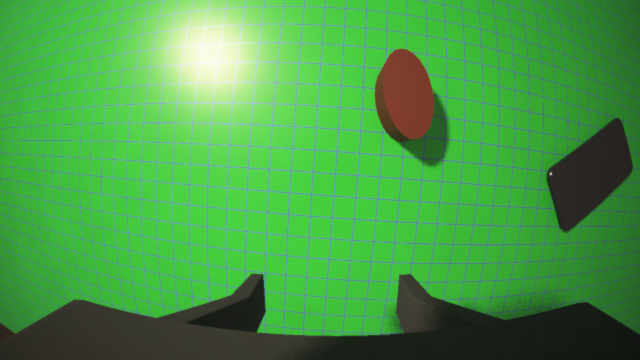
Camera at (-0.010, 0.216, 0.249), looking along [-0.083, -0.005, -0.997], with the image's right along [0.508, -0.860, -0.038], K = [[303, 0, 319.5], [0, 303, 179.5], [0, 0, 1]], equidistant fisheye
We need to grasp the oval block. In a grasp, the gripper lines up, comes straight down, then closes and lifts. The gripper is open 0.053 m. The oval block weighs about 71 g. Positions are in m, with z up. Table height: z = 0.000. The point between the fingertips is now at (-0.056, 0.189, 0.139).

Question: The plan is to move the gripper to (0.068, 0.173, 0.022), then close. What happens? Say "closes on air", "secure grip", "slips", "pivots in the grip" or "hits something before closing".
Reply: hits something before closing

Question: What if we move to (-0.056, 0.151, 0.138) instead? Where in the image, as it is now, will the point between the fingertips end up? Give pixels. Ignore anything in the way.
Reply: (406, 331)

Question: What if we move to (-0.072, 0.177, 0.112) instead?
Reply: (334, 307)

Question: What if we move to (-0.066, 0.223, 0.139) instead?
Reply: (243, 274)

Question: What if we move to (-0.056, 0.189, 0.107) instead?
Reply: (332, 268)

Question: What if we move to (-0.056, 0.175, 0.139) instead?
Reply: (361, 311)

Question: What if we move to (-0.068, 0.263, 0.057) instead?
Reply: (226, 198)
